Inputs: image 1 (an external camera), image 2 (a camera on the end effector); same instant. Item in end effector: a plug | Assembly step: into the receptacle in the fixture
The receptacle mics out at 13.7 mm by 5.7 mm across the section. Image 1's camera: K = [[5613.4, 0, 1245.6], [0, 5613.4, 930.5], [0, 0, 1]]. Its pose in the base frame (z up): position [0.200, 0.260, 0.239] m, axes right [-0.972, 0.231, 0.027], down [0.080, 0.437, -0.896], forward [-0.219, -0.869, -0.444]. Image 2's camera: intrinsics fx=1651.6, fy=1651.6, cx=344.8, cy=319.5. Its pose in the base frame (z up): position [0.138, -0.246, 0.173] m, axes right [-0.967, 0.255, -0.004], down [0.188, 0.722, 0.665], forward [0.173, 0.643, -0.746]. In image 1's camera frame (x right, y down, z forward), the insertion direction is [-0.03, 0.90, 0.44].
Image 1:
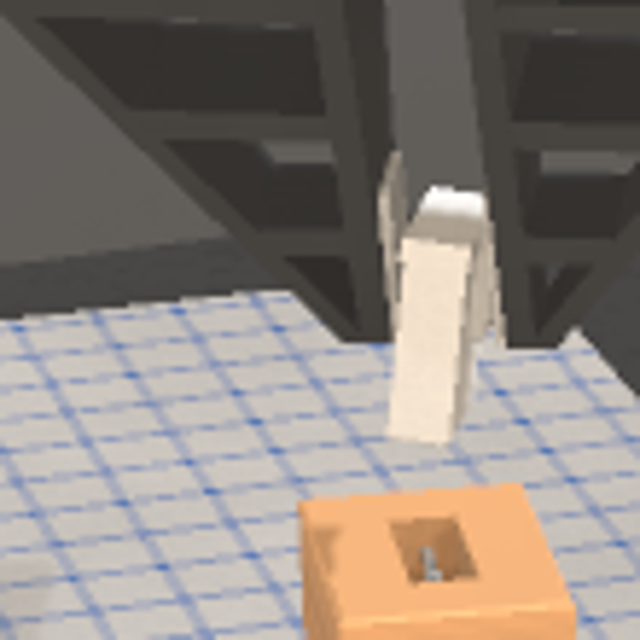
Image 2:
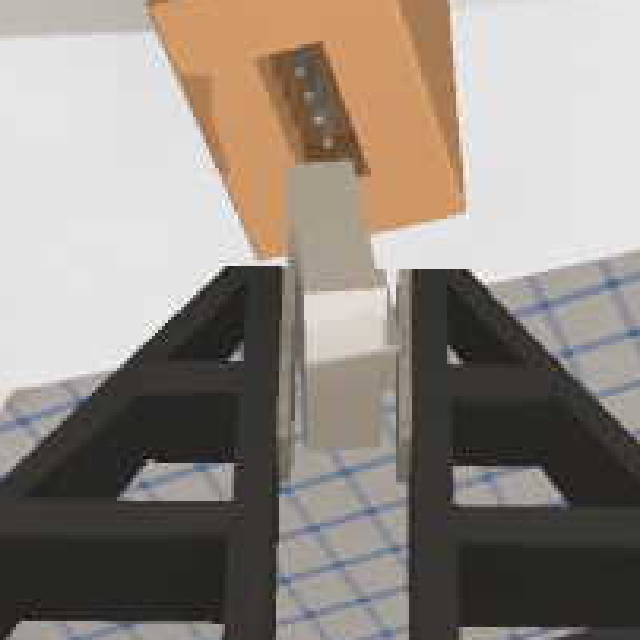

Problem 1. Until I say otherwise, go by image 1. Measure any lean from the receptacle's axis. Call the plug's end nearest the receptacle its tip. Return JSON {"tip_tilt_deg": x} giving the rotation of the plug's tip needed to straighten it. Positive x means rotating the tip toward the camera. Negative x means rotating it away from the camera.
{"tip_tilt_deg": -2}

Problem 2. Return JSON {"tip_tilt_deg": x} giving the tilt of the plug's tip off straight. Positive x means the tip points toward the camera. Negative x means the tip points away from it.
{"tip_tilt_deg": 2}

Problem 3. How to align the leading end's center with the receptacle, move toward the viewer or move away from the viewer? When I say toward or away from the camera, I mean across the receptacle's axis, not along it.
Away

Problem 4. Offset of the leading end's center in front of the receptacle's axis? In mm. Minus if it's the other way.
+2

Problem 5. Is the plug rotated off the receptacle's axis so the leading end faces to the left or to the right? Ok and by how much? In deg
Left, 7°

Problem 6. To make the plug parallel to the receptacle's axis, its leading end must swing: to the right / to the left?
Right

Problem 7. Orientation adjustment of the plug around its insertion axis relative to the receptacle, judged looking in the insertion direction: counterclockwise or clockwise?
counterclockwise

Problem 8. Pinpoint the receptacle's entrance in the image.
x=433, y=549

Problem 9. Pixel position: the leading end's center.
x=431, y=418

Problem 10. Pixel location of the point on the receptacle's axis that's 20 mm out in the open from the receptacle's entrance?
x=423, y=320

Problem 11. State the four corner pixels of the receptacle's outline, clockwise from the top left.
x=387, y=521, x=455, y=515, x=480, y=578, x=410, y=583

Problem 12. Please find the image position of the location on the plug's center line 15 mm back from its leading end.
x=448, y=242

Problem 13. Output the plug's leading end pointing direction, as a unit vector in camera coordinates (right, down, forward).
[-0.15, 0.91, 0.40]

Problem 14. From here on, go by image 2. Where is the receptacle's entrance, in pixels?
x=313, y=118

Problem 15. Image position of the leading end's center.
x=318, y=230

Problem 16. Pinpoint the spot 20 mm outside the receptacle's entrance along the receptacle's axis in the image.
x=308, y=275

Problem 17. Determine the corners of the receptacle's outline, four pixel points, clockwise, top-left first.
x=253, y=58, x=321, y=41, x=370, y=174, x=306, y=190

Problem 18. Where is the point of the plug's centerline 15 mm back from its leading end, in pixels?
x=341, y=353

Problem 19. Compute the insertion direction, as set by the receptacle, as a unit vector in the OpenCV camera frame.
[0.00, -0.67, 0.75]

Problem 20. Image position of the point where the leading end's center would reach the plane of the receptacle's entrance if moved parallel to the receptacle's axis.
x=320, y=137

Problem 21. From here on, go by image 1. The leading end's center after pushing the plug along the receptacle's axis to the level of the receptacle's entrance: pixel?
x=436, y=558

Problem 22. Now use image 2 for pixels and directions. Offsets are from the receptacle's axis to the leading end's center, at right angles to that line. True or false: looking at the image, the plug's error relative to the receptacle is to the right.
True

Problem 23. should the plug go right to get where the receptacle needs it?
no
